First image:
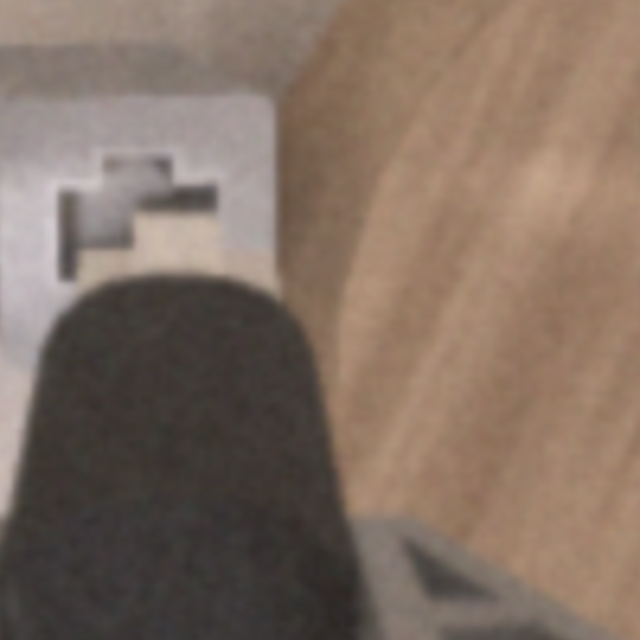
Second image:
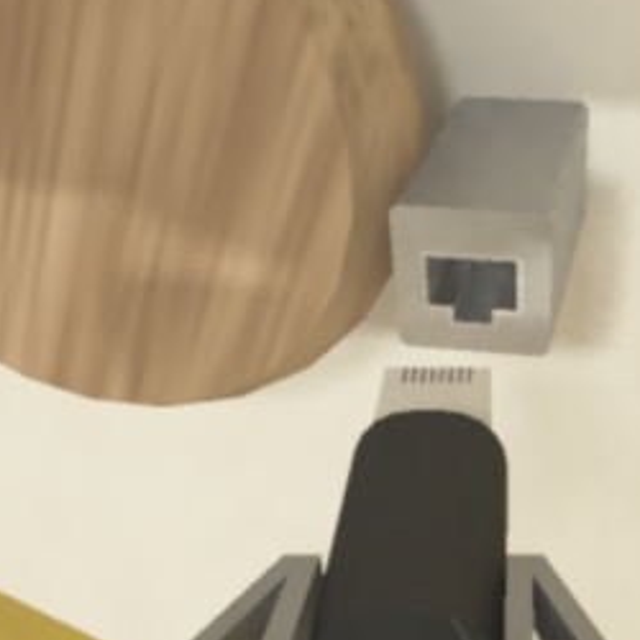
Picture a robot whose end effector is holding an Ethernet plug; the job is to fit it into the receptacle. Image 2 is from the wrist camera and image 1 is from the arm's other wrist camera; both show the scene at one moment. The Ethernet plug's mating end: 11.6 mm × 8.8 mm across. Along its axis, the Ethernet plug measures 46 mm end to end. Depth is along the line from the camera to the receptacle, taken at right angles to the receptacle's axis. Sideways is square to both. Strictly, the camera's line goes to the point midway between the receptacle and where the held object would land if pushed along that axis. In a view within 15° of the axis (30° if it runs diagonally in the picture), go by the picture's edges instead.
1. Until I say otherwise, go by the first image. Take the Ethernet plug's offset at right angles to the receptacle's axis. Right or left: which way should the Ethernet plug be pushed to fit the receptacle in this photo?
It should be pushed to the right.
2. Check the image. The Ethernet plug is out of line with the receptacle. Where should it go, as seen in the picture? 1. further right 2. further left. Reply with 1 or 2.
1
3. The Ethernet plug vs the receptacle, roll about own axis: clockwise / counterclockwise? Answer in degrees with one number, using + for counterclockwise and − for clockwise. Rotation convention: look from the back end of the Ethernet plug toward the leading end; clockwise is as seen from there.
0
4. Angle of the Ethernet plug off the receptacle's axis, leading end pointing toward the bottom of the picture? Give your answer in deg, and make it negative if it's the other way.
-5
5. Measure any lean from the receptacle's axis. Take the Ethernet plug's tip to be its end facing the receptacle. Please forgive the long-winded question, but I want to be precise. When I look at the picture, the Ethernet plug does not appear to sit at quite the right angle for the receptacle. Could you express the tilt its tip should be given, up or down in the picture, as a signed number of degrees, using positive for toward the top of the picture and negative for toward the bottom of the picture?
-5°
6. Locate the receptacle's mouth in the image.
[138, 232]
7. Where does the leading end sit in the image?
[177, 300]
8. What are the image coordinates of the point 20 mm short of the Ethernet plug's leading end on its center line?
[177, 413]
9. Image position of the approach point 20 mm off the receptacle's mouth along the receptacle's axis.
[182, 288]
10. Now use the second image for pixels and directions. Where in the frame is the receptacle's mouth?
[471, 283]
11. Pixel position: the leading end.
[439, 392]
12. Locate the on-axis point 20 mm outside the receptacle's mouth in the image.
[439, 361]
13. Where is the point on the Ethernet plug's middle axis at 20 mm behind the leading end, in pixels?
[427, 490]
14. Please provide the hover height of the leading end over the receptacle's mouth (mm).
25.7
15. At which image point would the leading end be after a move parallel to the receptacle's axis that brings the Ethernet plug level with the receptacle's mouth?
[481, 288]
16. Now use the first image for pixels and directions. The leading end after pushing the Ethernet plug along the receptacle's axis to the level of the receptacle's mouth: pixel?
[121, 225]
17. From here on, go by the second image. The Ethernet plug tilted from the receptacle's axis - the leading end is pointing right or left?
left
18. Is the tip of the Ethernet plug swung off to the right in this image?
No.
